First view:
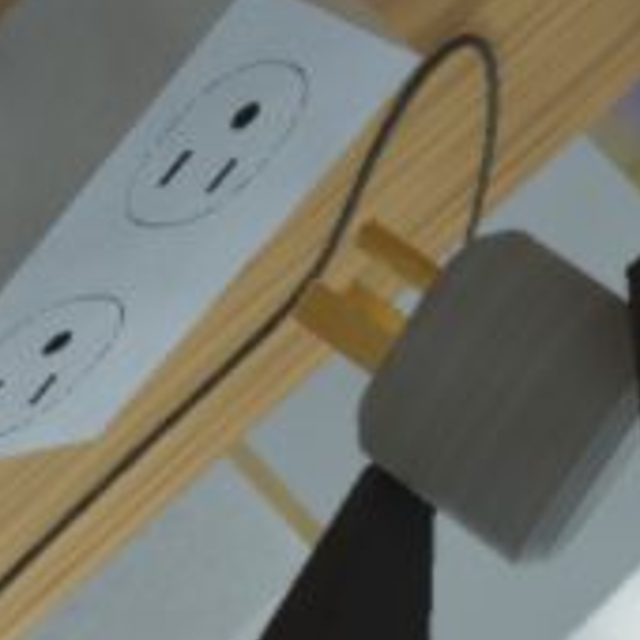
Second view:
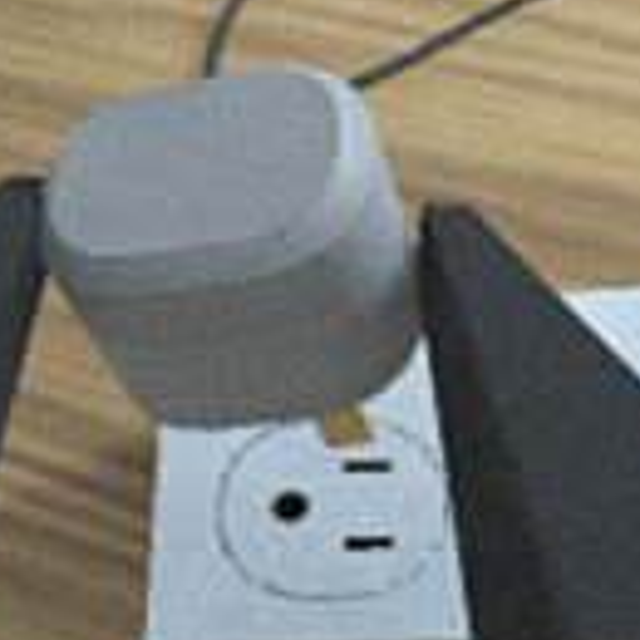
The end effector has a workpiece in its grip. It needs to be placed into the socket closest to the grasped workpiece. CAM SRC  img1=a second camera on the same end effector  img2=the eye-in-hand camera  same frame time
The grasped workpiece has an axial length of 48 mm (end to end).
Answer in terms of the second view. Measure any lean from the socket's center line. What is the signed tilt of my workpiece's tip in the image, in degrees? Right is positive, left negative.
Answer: 11°
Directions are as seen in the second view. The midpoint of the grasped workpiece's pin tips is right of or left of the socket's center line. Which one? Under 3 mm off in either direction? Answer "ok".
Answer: ok
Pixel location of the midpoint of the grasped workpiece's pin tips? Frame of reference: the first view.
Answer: (341, 266)
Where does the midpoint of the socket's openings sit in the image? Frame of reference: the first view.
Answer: (220, 146)
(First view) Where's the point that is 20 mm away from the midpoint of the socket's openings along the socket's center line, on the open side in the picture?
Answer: (311, 242)
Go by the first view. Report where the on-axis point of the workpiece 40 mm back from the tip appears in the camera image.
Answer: (569, 429)
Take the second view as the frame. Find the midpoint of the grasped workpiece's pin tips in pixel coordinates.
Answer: (312, 405)
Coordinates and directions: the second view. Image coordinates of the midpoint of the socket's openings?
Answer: (331, 505)
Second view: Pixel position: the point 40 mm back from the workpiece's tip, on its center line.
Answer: (215, 207)
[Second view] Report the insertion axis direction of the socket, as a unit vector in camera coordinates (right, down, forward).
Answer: [0.05, 0.75, 0.66]
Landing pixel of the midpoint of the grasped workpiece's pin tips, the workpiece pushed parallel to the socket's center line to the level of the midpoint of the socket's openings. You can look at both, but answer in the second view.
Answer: (326, 505)
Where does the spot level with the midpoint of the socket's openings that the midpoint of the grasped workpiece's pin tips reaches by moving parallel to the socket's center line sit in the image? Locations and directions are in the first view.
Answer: (224, 142)
